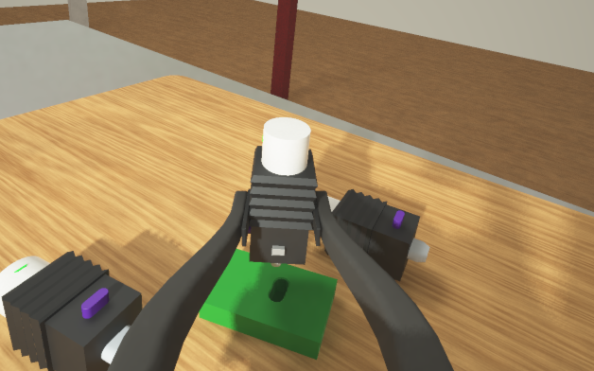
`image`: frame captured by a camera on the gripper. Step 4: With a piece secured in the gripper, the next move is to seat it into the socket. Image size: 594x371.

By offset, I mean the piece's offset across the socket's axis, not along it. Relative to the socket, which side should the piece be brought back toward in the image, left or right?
Right
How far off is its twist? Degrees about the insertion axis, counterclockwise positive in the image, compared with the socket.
+18
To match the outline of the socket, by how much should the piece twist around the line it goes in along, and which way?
Clockwise, 18°.
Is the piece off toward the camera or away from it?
away
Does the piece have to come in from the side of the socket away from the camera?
Yes
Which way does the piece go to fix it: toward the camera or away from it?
Toward the camera, 3.0 mm.
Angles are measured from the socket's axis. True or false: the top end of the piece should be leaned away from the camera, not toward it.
False
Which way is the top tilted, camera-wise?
Away from the camera.
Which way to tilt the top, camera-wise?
Toward the camera.
